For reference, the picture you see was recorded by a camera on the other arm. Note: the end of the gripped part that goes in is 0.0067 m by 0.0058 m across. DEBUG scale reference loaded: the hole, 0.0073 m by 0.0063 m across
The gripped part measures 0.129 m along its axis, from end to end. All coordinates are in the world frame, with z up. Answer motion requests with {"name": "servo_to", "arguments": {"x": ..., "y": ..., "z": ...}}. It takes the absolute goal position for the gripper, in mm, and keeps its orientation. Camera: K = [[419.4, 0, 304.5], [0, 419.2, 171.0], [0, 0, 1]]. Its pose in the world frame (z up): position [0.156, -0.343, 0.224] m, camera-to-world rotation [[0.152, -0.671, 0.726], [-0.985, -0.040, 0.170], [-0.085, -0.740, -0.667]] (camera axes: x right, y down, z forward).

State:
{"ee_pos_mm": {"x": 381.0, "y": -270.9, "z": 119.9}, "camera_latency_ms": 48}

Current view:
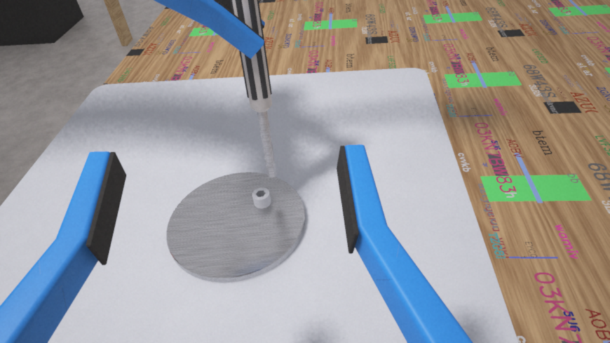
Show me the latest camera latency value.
48 ms
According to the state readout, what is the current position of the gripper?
{"x": 381.0, "y": -270.9, "z": 119.9}
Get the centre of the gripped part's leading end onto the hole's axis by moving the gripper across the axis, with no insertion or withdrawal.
{"name": "servo_to", "arguments": {"x": 373.2, "y": -262.5, "z": 119.9}}
